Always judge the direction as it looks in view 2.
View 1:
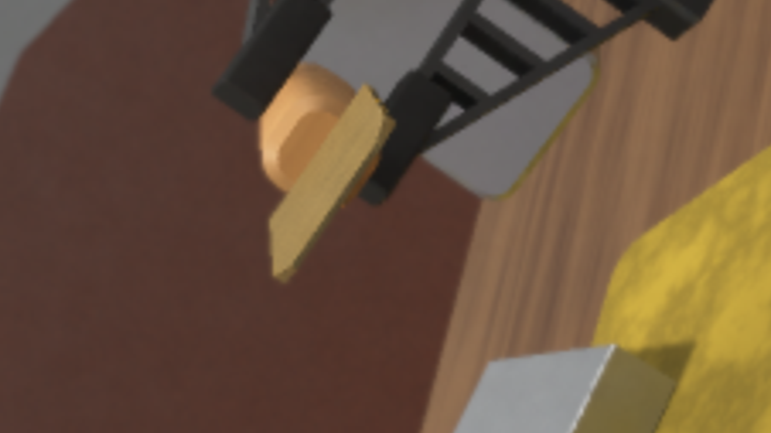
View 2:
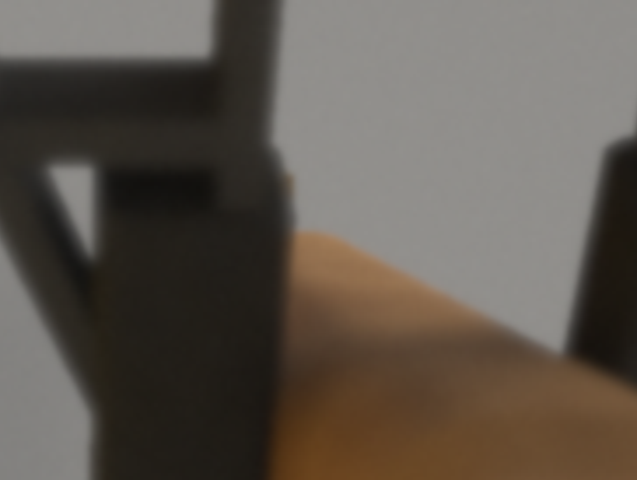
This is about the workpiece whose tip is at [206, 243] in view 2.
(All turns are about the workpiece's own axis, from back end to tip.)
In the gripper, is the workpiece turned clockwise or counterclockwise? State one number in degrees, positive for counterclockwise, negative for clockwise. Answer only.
-1
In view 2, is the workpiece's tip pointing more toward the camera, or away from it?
Away
